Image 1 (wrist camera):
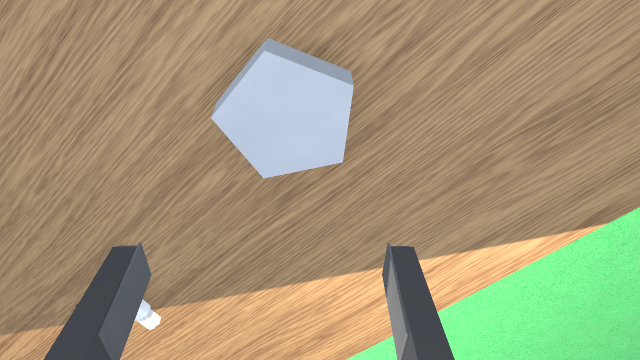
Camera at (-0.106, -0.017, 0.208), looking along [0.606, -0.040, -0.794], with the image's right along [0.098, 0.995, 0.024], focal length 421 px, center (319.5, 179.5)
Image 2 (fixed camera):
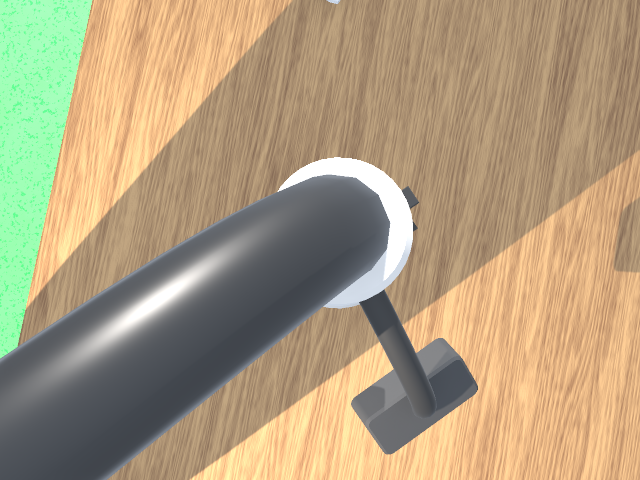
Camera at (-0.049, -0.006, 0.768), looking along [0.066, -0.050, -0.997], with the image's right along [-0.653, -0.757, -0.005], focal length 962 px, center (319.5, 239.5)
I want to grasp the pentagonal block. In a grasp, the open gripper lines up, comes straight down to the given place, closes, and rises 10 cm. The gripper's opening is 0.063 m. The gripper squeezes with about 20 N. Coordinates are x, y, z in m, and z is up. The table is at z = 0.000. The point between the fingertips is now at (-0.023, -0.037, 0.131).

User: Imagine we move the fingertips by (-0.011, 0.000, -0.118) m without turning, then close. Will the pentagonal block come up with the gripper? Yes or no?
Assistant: No

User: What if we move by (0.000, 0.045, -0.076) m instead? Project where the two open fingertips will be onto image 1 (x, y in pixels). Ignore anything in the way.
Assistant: (313, 107) and (467, 109)
